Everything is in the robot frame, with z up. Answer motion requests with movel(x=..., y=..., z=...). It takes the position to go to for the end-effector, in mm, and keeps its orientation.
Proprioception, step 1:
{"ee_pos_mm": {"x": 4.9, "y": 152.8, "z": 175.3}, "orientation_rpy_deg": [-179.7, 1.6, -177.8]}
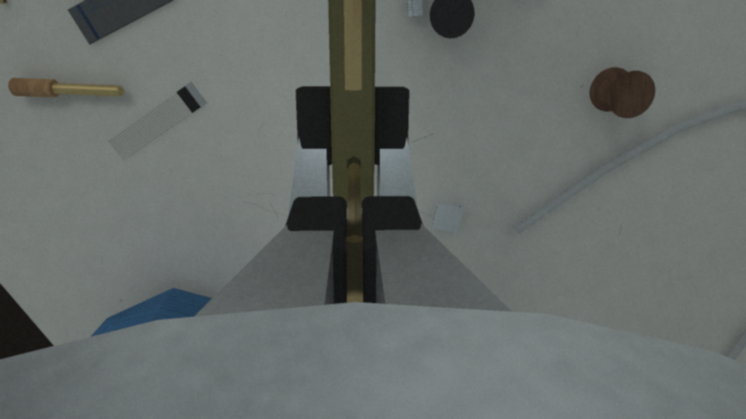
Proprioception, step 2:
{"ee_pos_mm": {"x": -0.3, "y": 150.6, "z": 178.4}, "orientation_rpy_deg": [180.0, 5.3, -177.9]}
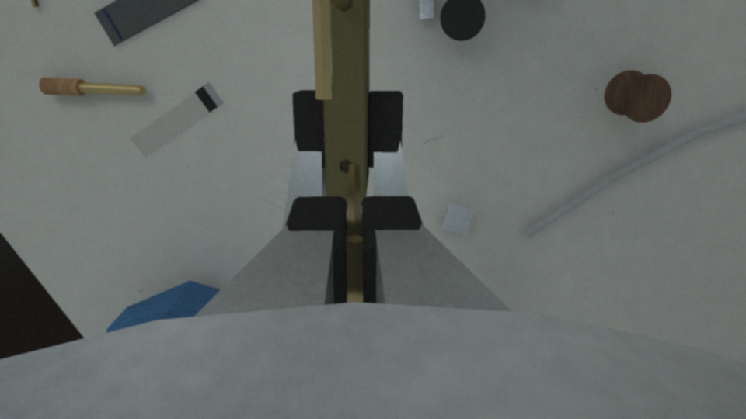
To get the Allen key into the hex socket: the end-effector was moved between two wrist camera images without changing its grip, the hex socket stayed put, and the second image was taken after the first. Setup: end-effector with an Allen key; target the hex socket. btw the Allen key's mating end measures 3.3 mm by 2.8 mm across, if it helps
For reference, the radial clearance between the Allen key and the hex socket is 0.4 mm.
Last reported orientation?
[180.0, 5.3, -177.9]
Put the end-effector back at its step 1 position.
movel(x=4.9, y=152.8, z=175.3)
